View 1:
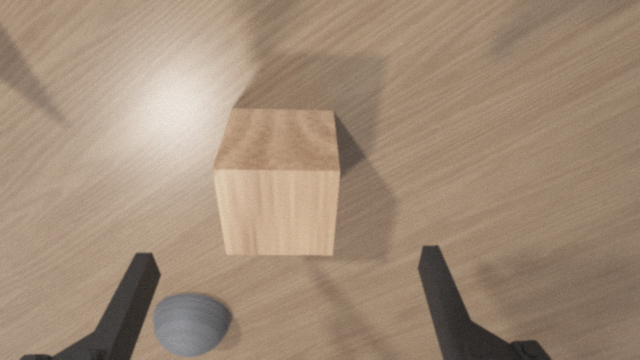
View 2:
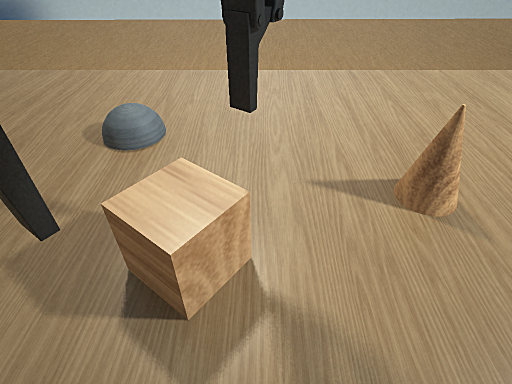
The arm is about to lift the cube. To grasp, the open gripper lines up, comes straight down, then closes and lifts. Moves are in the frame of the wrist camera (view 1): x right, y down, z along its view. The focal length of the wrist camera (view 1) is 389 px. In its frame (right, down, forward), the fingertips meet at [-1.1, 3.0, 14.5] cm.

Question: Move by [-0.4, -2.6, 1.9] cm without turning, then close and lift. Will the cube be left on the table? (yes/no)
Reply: yes

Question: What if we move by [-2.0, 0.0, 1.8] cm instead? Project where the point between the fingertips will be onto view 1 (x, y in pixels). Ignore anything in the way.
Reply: [244, 251]

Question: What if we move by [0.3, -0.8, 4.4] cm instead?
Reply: [301, 226]

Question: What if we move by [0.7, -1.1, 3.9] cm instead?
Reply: [310, 219]

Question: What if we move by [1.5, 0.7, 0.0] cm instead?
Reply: [328, 279]
